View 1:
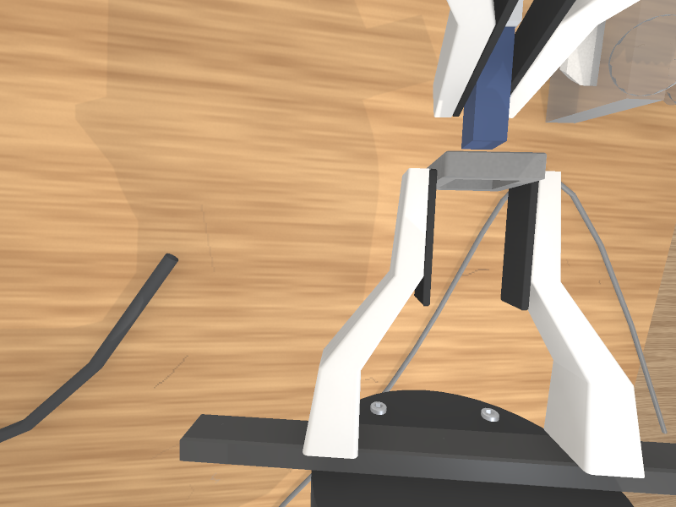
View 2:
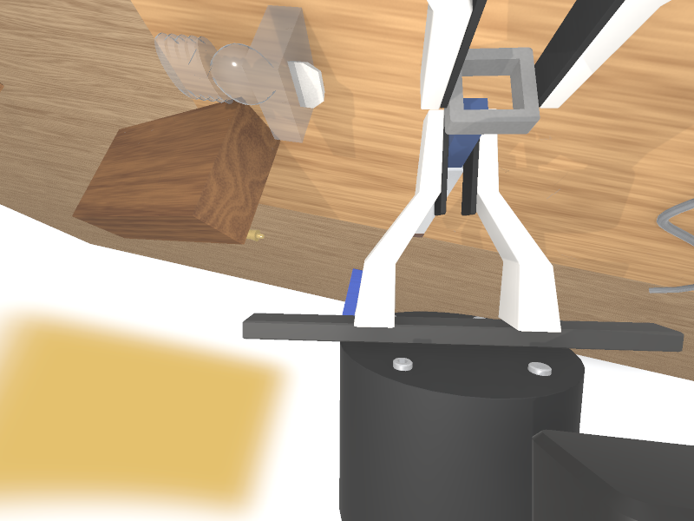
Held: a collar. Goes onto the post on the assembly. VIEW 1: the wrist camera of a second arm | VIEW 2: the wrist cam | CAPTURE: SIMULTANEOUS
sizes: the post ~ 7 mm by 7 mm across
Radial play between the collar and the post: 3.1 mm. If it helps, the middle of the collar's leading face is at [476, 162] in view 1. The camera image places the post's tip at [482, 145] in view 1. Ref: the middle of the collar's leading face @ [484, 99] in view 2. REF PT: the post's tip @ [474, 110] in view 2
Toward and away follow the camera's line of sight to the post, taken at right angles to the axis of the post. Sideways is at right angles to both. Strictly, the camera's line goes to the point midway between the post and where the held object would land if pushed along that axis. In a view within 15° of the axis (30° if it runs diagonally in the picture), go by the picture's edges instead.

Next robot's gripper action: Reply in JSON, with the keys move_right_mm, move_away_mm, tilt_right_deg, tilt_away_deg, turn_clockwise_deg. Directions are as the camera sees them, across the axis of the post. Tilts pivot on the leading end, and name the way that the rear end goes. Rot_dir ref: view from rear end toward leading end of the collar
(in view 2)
{"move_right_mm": -0.9, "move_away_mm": -0.5, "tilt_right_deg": 0, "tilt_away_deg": 0, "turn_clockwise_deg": 0}

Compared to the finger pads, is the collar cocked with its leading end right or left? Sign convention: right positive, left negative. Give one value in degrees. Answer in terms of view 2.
0

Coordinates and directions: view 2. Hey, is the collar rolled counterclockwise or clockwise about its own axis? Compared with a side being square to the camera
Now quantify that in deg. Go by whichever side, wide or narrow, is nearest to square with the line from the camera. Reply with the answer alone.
27° counterclockwise
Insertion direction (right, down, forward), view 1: [0.03, -1.00, -0.08]
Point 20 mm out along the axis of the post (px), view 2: [510, 38]
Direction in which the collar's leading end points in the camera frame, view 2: [0.06, 0.21, 0.98]
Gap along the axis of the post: 3.7 mm
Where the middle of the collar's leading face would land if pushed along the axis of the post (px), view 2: [478, 109]
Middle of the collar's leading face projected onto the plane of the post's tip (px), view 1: [477, 145]
